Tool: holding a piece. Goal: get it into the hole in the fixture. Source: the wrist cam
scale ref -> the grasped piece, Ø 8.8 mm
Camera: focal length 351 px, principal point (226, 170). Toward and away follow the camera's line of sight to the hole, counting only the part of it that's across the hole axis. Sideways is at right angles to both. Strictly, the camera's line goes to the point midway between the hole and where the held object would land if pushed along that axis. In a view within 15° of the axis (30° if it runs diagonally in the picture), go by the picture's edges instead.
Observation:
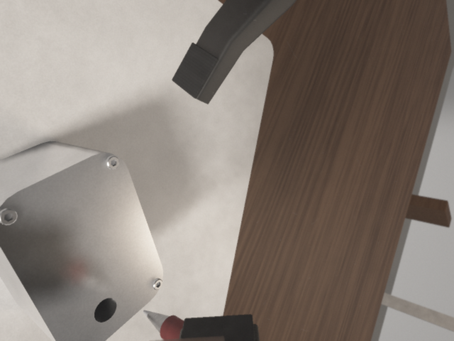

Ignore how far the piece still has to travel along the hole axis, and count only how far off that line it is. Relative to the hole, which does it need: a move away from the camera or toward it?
toward
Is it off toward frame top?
Yes
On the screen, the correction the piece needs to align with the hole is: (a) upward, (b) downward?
(b) downward
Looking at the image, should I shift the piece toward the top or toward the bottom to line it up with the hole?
Shift it toward the bottom of the image.
